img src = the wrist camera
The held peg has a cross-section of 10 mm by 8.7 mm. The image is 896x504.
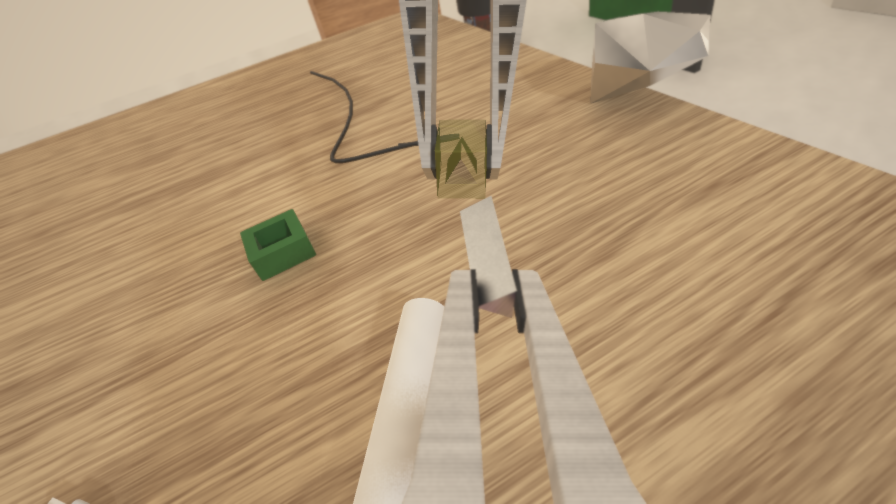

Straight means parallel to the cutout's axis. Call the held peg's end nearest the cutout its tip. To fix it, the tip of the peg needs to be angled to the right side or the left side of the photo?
It needs to be angled to the right side.
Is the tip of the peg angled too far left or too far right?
Too far left
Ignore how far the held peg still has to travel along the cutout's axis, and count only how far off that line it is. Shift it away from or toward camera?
Away
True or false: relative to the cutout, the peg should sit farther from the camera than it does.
True
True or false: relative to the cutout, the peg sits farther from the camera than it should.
False
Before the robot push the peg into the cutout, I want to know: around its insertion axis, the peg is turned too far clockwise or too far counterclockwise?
Too far clockwise
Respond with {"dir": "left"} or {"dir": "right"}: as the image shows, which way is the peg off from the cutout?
{"dir": "right"}
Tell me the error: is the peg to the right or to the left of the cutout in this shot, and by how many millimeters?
To the right, 6.0 millimeters
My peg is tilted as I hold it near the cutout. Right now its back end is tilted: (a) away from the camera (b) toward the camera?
a
